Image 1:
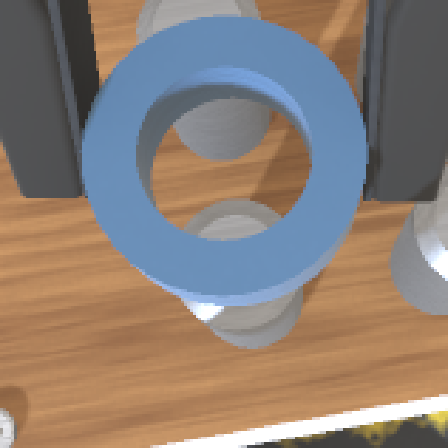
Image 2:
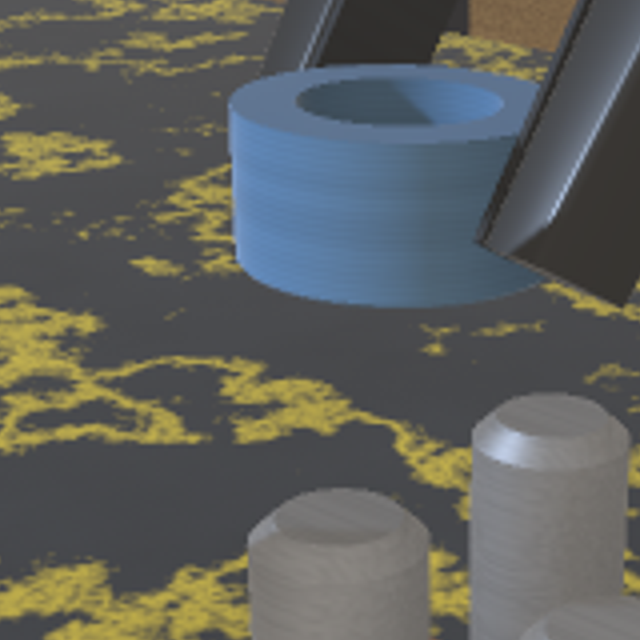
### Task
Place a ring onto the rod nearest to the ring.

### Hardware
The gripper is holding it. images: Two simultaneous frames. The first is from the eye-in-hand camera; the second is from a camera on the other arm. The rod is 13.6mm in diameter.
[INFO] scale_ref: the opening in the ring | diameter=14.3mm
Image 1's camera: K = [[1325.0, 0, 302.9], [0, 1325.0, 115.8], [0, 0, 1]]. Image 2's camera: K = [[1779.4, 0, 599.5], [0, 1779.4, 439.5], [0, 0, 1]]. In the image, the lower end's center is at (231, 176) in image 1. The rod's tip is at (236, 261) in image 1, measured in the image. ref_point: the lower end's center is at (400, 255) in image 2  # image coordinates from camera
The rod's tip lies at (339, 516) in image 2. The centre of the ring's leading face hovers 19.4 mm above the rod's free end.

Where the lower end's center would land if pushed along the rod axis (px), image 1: (242, 209)
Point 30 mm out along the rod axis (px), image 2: (330, 117)

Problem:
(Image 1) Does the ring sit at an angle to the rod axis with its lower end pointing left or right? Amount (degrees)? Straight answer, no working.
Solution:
0°
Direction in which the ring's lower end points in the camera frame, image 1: [0.00, 0.22, 0.98]
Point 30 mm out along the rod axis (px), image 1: (217, 220)
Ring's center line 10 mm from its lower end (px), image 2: (400, 117)
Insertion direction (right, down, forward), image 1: [0.00, 0.22, 0.98]

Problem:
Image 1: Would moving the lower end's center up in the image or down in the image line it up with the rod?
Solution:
Down

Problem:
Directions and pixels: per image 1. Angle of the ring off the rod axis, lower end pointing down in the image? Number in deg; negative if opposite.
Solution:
0
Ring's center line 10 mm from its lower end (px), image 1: (225, 155)
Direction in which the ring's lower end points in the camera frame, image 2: [-0.04, 0.91, 0.41]

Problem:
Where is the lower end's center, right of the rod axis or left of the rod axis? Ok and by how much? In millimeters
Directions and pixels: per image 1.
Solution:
0.6 mm right
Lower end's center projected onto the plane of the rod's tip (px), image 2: (402, 498)

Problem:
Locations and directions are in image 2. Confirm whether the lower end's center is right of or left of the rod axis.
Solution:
Right

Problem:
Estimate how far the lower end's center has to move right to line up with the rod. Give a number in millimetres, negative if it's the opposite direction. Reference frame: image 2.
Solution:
-4.7

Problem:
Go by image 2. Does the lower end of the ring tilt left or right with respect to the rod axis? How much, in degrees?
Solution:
0°
